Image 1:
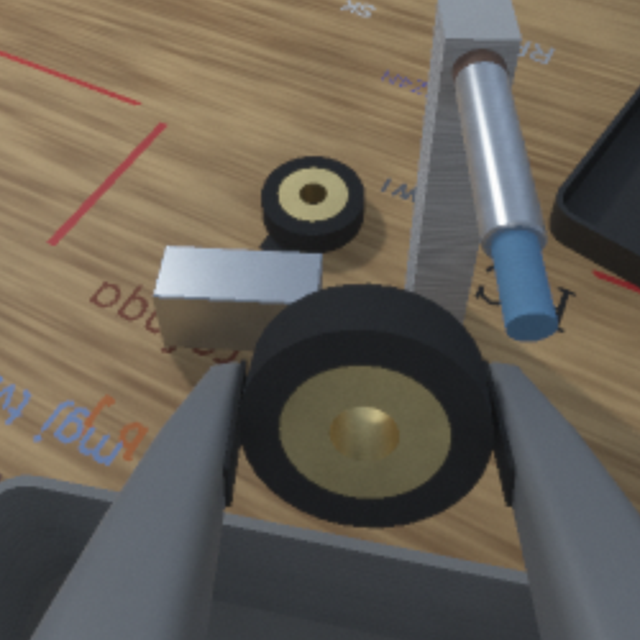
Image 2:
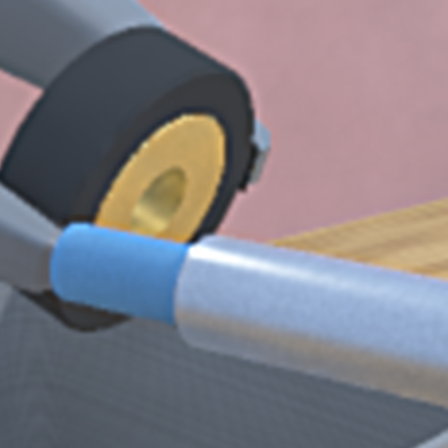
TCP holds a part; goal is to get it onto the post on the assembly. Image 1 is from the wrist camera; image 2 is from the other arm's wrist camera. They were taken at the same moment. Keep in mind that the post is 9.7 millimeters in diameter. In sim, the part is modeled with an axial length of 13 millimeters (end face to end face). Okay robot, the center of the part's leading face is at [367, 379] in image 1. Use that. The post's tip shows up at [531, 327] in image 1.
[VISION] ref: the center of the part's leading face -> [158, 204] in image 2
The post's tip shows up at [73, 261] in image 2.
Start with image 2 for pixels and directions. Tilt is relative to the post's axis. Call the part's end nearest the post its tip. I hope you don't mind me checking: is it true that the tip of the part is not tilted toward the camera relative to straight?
Yes
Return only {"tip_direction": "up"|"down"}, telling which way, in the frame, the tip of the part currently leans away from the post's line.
{"tip_direction": "down"}
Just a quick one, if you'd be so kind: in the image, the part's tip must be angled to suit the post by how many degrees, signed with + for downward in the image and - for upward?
-20°
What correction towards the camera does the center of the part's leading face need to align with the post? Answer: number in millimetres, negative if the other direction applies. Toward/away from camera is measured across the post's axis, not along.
29
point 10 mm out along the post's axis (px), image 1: [541, 378]
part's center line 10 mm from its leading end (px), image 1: [365, 421]
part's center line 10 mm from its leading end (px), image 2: [106, 170]
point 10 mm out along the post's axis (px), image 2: [11, 247]
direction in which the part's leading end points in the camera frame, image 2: [0.71, 0.50, -0.50]
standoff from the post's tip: 8 mm
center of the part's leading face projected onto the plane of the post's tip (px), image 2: [210, 214]
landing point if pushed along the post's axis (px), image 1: [366, 337]
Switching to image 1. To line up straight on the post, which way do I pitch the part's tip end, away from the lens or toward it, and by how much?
Toward the lens, 20°
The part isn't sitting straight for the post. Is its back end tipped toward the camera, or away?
Toward
